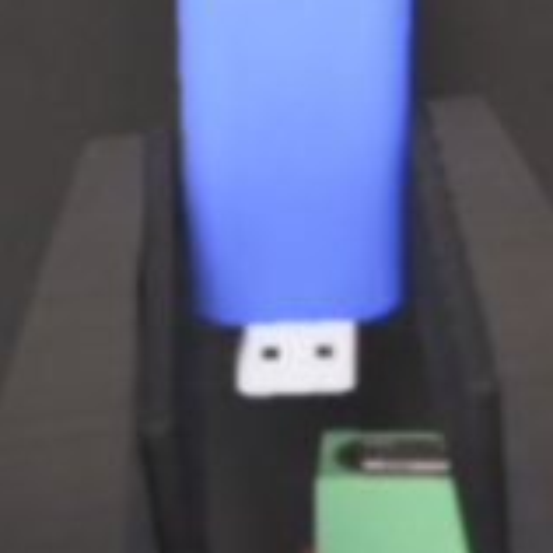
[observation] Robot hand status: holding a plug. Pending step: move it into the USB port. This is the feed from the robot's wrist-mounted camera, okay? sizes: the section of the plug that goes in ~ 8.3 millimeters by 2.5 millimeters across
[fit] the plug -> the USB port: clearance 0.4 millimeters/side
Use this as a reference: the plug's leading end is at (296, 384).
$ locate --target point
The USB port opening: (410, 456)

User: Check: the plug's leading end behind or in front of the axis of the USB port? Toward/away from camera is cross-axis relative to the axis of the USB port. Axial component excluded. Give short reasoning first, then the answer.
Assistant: Tip at (296, 384), USB port at (410, 456)
Gap along the axis ≈ 7.1 mm
Pushed straight in, it lands at (298, 475)
Its miss has a component of 17.6 px toward the viewer
Scale that way ≈ 7.53 px/mm
Offset = 17.6 / 7.53 = 2.3 mm
Answer: in front

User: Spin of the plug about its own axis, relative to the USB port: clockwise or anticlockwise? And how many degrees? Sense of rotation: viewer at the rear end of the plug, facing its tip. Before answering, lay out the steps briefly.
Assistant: Across its tip, its midline runs from (236, 387) to (356, 382)
Matched to the USB port, that would run from (236, 382) to (356, 386)
So it's rolled about 8° anticlockwise
Answer: 8° anticlockwise

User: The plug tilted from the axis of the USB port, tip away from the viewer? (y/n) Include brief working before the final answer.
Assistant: If it were straight, the plug would be seen about 61° from end-on
It's seen about 57° from end-on
Its rear end leans 61 - 57 = 4° toward the viewer, so its tip points away from the viewer
Answer: yes

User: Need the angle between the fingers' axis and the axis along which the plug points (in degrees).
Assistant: 91

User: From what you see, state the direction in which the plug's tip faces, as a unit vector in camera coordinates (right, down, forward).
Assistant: [-0.03, 0.91, 0.42]

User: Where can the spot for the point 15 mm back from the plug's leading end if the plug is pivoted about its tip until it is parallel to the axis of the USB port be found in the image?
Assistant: (294, 181)

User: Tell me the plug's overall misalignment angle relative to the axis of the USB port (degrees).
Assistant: 4
